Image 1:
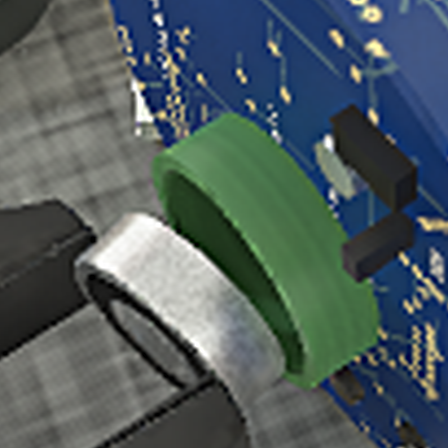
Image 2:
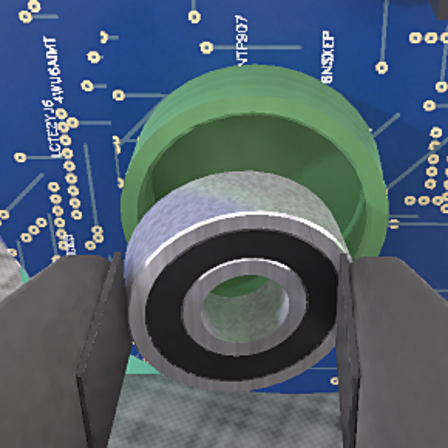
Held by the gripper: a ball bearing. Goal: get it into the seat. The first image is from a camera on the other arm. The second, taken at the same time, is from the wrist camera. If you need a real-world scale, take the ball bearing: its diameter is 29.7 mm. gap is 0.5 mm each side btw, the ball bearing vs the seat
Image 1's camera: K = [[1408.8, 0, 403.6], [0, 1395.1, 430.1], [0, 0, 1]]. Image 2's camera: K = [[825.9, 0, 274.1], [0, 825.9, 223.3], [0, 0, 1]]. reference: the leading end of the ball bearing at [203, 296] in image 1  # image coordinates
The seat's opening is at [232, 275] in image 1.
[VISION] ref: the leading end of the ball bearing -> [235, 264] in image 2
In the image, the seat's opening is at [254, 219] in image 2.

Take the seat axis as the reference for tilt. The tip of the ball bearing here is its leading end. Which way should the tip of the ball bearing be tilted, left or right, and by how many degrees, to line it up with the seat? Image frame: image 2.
Right, 11 degrees

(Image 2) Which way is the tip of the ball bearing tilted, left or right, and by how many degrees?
Left, 11 degrees

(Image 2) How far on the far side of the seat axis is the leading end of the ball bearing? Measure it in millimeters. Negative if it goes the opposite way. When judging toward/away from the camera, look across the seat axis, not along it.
5.2

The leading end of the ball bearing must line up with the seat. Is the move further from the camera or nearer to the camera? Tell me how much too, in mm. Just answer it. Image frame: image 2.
Nearer, 5.2 mm

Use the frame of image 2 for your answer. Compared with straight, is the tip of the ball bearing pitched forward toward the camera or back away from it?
The tip is pitched forward toward the camera.

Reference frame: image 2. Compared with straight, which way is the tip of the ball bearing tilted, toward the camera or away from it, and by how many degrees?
Toward the camera, 2°

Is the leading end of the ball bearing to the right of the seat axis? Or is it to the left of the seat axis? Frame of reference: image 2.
Left

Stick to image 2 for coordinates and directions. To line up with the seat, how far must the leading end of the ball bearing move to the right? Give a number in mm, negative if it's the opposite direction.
2.1
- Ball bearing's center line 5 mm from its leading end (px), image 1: [177, 321]
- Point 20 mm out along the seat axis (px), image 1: [104, 358]
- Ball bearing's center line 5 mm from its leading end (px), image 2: [240, 288]
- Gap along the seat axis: 3.6 mm
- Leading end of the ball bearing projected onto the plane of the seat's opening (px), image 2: [236, 249]
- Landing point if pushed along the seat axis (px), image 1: [225, 282]

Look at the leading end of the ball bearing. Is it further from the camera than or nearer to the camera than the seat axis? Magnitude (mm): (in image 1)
Further, 5.6 mm

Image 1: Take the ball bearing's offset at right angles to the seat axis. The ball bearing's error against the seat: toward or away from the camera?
Away
